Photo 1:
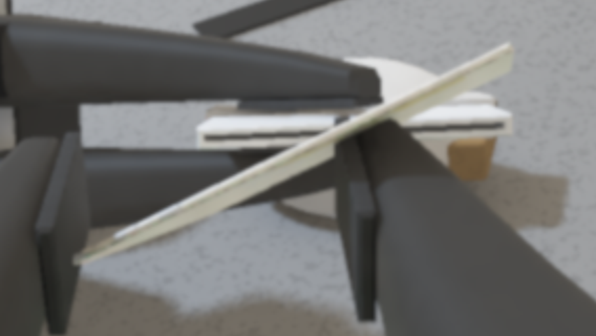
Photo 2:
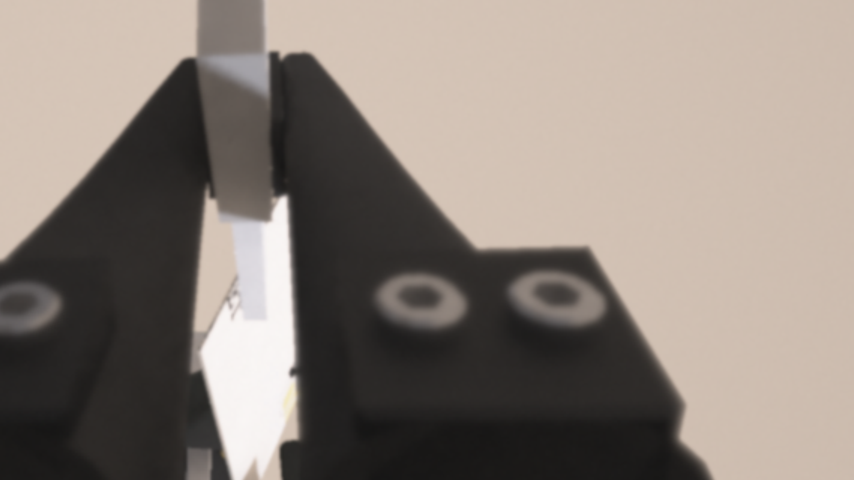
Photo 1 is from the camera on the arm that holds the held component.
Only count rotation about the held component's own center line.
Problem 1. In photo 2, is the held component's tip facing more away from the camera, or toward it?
Toward
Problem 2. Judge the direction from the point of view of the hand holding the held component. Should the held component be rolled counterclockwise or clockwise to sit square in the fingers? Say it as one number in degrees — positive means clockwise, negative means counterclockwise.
+23
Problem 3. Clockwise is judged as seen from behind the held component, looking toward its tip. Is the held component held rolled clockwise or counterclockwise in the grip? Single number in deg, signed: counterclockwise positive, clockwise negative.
+23
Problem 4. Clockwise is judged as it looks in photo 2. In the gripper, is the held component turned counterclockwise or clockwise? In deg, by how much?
Clockwise, 23 degrees
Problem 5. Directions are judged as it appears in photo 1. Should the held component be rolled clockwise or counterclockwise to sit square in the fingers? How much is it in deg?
Clockwise, 23 degrees
